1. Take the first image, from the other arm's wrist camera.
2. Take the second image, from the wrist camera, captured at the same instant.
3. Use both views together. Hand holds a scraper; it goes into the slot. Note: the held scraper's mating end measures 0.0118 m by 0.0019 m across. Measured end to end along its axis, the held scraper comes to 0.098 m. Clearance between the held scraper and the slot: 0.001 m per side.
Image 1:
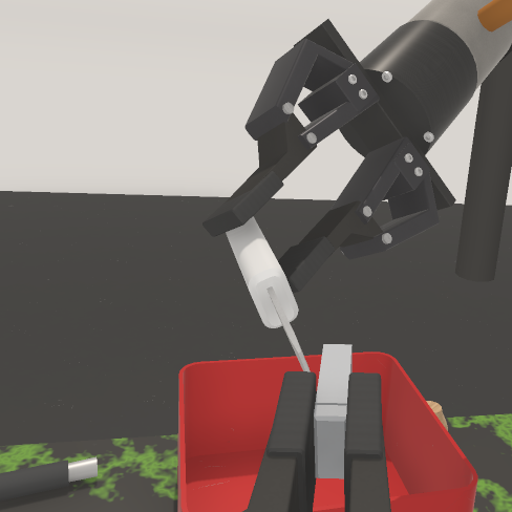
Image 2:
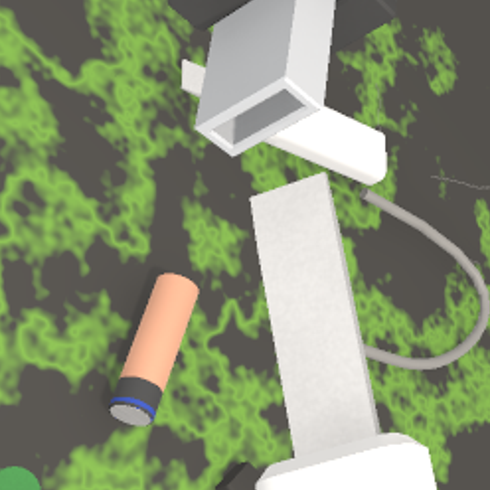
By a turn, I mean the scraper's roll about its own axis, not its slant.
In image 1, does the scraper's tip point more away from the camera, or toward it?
Toward

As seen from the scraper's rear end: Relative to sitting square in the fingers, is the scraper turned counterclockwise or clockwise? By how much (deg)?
Counterclockwise, 16.7 degrees

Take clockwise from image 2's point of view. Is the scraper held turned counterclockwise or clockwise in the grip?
Counterclockwise

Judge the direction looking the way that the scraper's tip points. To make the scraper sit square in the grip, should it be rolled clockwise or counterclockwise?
Clockwise
